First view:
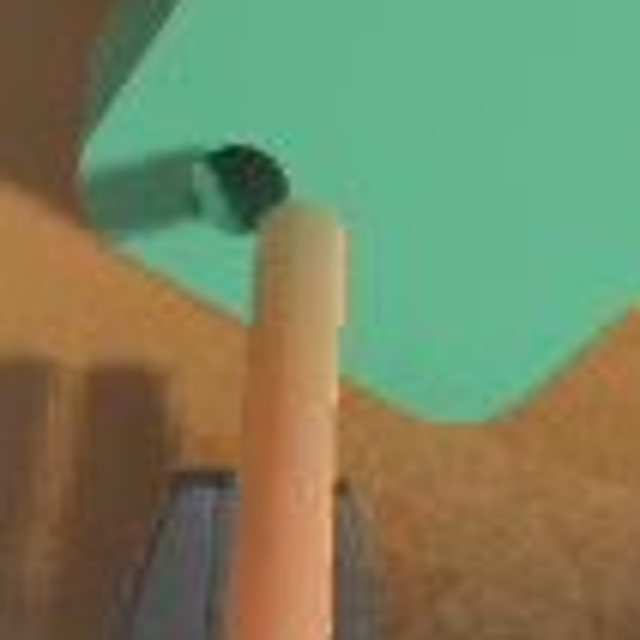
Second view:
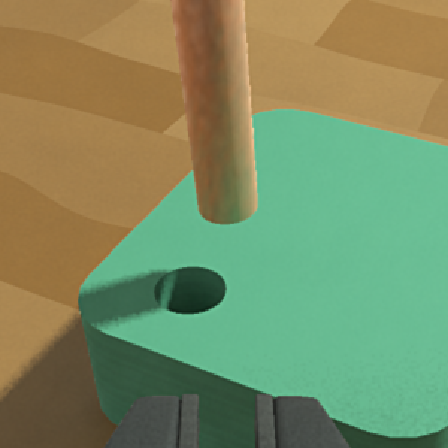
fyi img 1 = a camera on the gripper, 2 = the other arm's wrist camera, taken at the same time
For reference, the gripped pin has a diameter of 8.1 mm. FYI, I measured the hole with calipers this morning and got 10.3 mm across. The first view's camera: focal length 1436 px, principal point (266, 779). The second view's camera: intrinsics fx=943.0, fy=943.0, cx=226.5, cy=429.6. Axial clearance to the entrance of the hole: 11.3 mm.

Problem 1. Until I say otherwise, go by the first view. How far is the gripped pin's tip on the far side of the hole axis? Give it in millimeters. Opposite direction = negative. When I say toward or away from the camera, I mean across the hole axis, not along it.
-3.3
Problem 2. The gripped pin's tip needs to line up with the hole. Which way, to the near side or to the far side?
Far side
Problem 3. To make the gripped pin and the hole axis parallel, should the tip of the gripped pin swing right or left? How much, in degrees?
Left, 2°
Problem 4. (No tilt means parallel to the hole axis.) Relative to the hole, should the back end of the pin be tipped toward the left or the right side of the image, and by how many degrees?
Toward the right side, 2 degrees
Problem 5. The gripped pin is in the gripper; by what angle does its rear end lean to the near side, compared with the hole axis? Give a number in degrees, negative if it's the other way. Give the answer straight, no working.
-2
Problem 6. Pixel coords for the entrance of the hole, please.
(237, 191)
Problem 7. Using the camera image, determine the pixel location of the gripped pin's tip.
(299, 236)
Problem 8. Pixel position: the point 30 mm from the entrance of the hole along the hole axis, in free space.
(230, 403)
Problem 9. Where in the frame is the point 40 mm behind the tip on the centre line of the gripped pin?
(279, 576)
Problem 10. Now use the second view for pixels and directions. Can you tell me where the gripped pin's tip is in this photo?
(227, 205)
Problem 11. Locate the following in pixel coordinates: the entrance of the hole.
(190, 289)
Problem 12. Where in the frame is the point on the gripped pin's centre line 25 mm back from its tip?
(210, 28)
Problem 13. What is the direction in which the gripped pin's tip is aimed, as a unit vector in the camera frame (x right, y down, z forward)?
[0.08, 0.62, 0.78]
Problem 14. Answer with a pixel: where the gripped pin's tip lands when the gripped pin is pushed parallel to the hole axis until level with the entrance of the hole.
(231, 270)
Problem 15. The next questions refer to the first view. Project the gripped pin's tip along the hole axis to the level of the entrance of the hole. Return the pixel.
(299, 162)
